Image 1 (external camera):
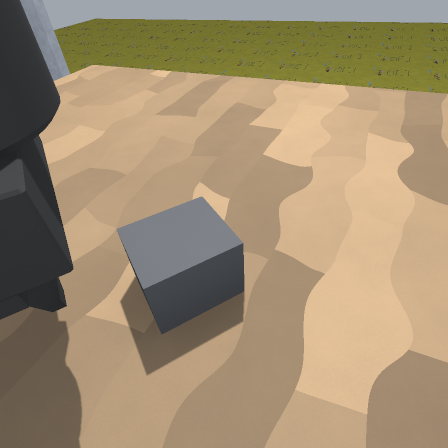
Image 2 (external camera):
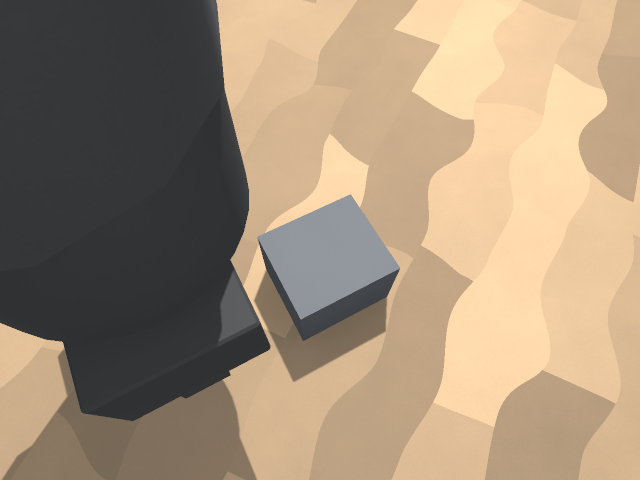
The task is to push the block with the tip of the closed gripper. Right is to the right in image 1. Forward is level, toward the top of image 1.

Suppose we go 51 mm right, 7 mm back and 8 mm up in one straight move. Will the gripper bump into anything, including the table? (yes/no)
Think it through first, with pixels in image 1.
Path of the gripper's tip: [59, 301] to [161, 301]
Height above the table: 15 mm to 22 mm
After 41 mm, a finger hits the block at [139, 276].
Answer: yes
